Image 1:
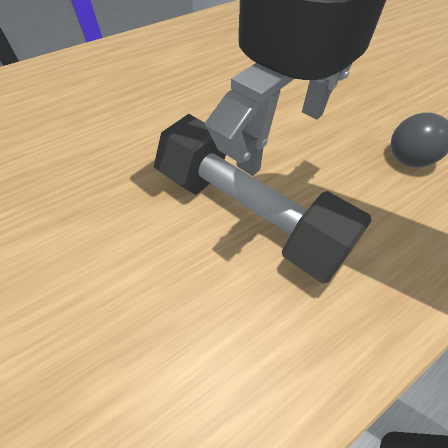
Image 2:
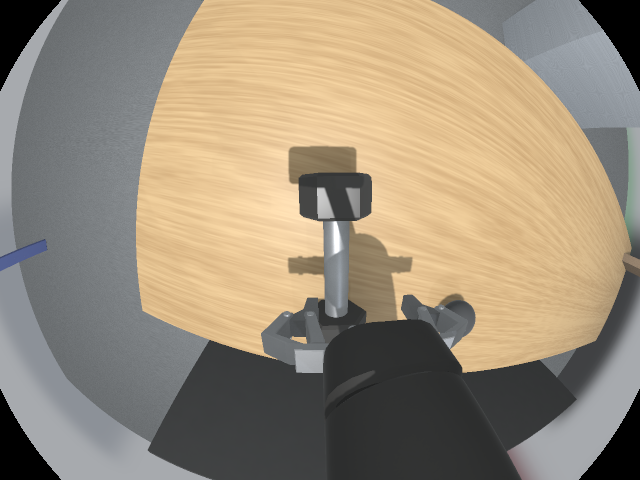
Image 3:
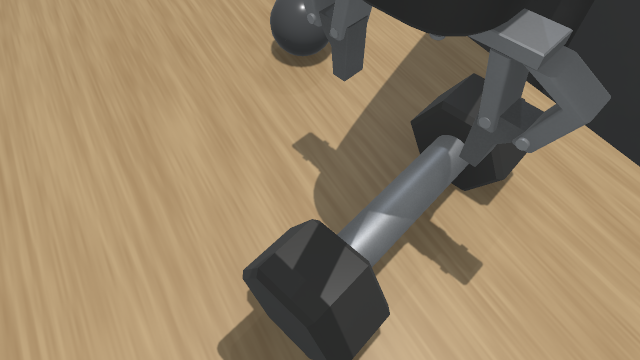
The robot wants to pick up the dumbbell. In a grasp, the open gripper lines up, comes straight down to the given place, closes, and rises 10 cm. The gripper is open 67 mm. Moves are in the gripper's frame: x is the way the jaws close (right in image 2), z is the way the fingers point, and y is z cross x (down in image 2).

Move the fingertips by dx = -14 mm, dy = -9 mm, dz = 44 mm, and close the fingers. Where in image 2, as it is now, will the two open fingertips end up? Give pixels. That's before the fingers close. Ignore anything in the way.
[302, 271] and [373, 271]

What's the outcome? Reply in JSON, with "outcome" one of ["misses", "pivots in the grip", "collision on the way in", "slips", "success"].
{"outcome": "slips"}

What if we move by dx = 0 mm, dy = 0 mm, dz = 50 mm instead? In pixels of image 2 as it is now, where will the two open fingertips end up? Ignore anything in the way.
[318, 278] and [385, 277]

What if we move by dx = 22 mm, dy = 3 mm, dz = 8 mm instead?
[345, 302] and [420, 298]

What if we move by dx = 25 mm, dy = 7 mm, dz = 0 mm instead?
[349, 312] and [426, 307]

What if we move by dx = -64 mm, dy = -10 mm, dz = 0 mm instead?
[236, 291] and [322, 294]

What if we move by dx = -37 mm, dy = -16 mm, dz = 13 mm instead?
[271, 278] and [356, 278]

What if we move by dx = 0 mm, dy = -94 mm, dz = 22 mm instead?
[318, 176] and [404, 180]

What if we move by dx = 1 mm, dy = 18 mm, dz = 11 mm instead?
[319, 316] and [395, 313]
